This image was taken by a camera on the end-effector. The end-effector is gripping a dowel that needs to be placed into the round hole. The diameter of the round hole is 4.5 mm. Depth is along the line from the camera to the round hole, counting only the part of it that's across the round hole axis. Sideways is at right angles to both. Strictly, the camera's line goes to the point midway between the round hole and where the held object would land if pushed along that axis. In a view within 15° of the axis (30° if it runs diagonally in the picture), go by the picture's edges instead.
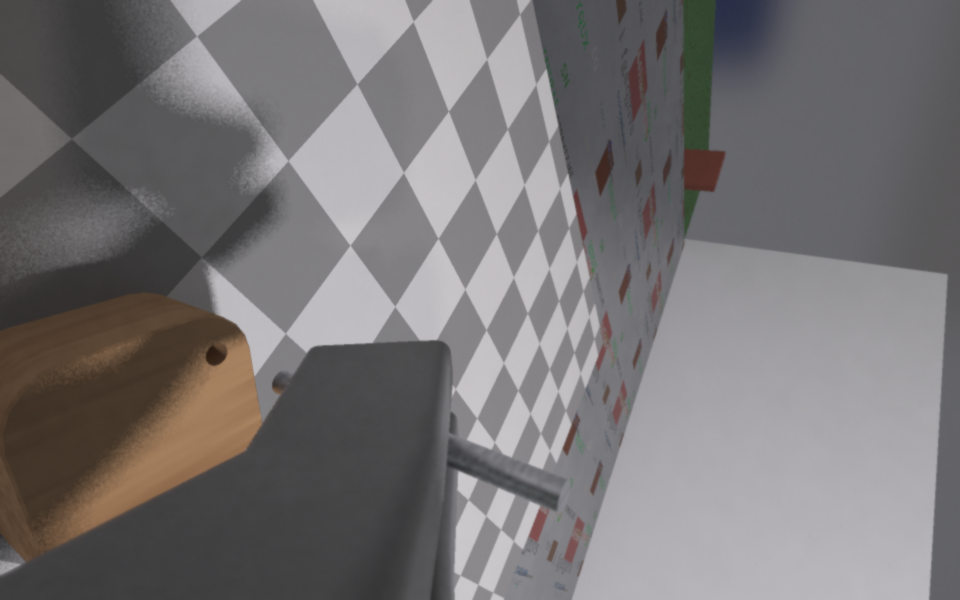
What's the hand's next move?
It's lined up and straight, so guide it straight in.
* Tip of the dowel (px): [282, 382]
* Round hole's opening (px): [216, 354]
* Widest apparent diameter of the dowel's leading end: 26 px
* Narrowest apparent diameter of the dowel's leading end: 18 px
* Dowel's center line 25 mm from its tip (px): [391, 426]
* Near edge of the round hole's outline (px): [207, 350]
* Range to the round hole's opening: 11.2 cm
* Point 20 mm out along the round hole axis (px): [284, 383]
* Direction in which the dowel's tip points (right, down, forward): [-0.86, -0.19, 0.48]
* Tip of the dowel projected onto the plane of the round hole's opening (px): [216, 354]
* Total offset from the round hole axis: 0 mm
